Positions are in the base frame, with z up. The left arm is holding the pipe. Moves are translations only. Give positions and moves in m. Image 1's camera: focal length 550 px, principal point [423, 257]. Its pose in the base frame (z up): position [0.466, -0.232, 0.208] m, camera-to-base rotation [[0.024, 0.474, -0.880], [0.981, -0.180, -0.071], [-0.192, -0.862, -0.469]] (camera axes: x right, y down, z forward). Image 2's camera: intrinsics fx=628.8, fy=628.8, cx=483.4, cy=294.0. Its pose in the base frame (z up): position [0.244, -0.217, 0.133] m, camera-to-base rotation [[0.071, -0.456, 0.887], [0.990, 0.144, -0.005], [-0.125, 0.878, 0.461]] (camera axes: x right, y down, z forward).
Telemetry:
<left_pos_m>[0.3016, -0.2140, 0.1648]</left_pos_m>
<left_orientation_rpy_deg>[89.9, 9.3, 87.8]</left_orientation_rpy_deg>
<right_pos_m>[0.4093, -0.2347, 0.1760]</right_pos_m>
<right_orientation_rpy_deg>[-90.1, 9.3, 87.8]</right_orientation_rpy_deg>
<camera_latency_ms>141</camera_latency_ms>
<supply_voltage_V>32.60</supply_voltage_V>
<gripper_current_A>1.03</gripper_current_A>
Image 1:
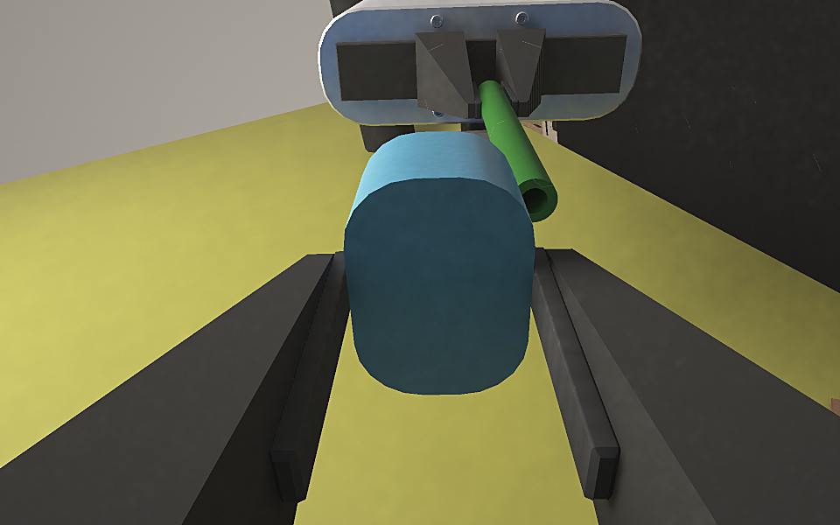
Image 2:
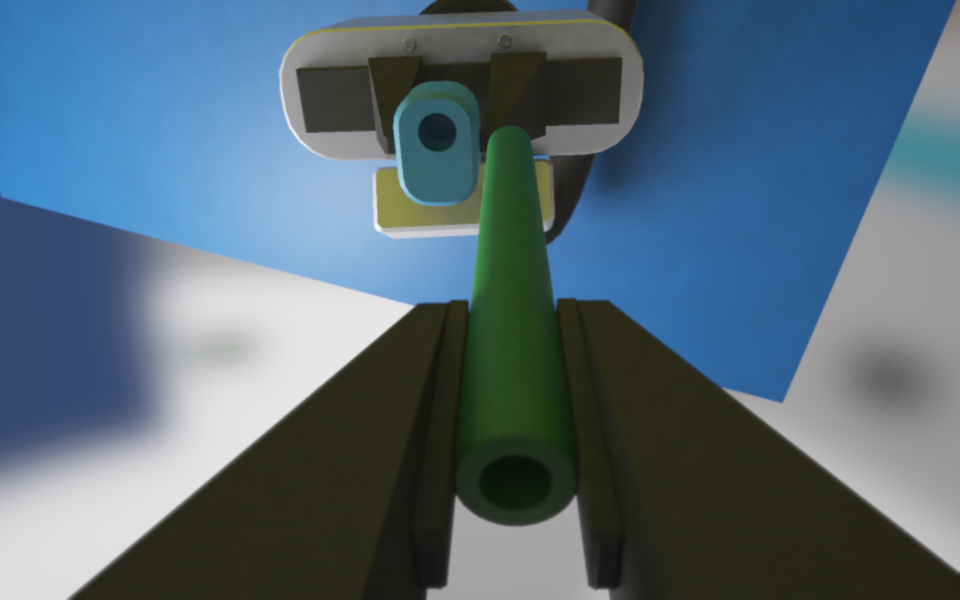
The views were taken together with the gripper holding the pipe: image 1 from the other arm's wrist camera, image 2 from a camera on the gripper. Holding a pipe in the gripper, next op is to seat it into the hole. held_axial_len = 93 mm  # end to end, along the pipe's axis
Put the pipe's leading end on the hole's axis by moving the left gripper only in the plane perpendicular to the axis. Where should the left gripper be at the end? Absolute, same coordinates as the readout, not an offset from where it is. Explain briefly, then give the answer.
Now at [0.3016, -0.2140, 0.1648]
Move by [-0.0007, -0.0168, 0.0055]
x: 0.3016 - 0.0007 = 0.3009
y: -0.2140 - 0.0168 = -0.2308
z: 0.1648 + 0.0055 = 0.1703
Answer: [0.3009, -0.2308, 0.1703]
